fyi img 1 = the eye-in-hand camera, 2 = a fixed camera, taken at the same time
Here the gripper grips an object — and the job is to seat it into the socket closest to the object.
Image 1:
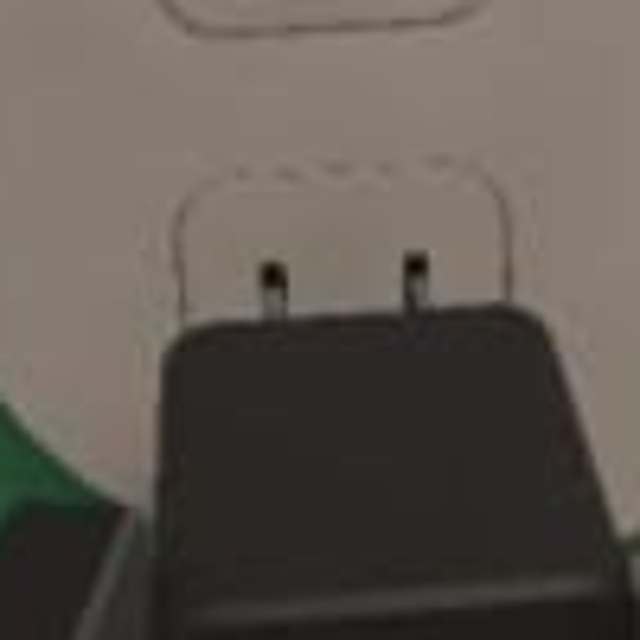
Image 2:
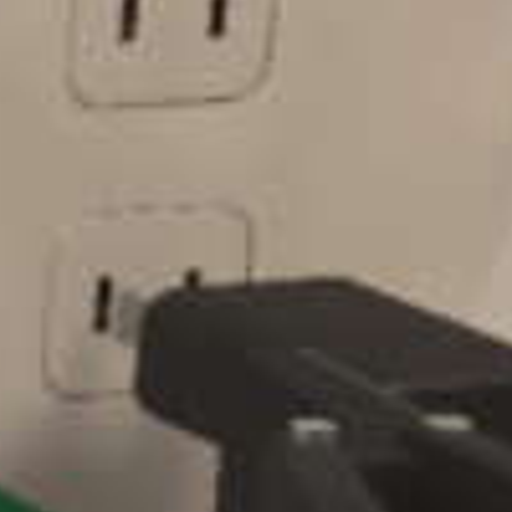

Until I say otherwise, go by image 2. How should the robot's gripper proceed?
It's lined up and straight, so push it straight in.

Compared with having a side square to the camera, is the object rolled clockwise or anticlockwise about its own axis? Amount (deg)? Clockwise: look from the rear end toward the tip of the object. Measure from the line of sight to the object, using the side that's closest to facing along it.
23 degrees anticlockwise
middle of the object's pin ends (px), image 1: (348,313)
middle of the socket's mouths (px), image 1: (346,294)
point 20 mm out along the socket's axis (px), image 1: (359,394)
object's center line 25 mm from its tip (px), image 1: (366,446)
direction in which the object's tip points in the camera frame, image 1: [-0.18, -0.24, 0.95]
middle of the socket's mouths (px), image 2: (147,301)
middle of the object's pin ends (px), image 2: (163,310)
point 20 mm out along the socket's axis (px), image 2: (244,342)
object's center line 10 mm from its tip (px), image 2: (212,331)
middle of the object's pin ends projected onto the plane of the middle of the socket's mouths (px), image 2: (147,303)
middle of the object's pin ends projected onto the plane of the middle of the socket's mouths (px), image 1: (346,297)
